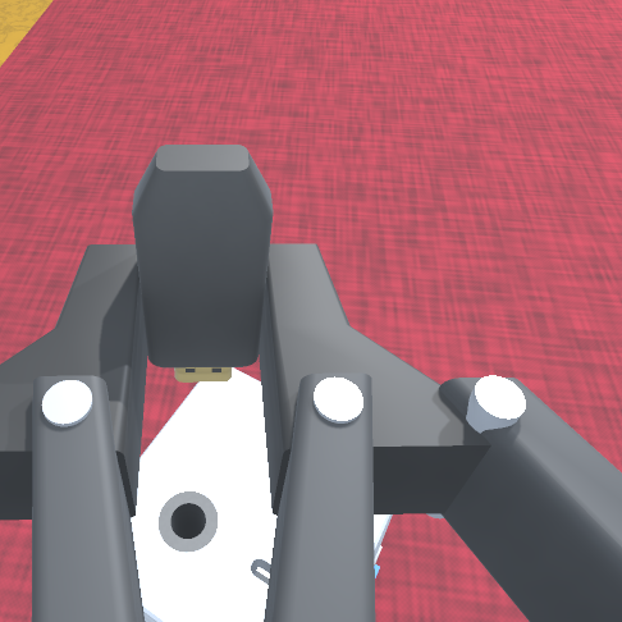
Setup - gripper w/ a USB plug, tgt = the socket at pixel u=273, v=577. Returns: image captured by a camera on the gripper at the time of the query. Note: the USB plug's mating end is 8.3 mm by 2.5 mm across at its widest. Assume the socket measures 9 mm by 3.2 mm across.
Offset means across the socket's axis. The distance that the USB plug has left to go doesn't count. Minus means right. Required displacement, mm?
-11 mm

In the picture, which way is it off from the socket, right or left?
left

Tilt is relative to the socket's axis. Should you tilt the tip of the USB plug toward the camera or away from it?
toward

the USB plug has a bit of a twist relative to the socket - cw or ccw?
ccw

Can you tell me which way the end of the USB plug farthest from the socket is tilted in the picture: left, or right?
Right

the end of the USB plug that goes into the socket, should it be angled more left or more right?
right

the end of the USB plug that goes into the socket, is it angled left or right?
left

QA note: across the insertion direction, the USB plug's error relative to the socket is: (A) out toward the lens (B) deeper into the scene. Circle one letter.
B

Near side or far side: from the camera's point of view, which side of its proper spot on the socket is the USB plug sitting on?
Far side

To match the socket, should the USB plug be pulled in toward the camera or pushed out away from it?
Pulled in
